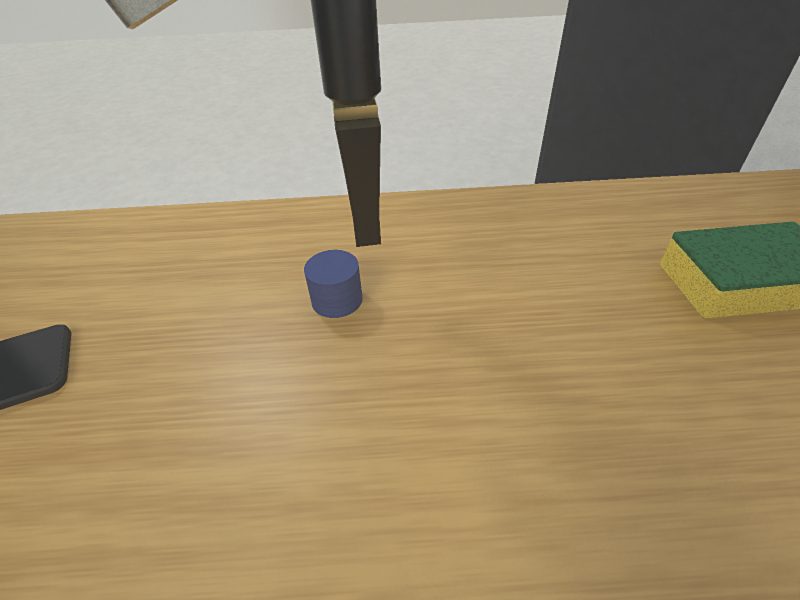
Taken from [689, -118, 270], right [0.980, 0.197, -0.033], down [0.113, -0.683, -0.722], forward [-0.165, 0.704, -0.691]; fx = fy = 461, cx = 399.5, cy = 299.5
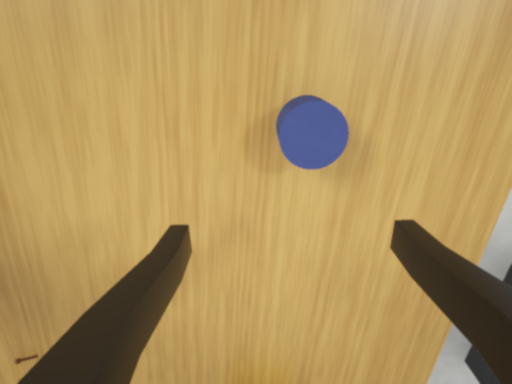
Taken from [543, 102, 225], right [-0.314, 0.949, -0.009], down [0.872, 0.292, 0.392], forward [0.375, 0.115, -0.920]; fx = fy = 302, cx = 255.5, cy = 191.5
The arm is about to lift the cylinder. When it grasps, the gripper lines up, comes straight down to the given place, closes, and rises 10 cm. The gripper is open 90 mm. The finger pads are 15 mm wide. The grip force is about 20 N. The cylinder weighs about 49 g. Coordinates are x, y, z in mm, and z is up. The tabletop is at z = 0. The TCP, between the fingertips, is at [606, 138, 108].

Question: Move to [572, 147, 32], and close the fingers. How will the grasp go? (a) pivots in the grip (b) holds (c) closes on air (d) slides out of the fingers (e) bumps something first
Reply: b

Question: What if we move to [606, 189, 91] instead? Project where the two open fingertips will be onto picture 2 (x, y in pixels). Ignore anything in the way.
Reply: [291, 247] and [465, 243]

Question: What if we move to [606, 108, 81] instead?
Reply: [144, 194] and [317, 190]

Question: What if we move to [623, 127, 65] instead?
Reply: [180, 218] and [331, 214]

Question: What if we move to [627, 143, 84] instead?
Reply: [198, 248] and [363, 245]
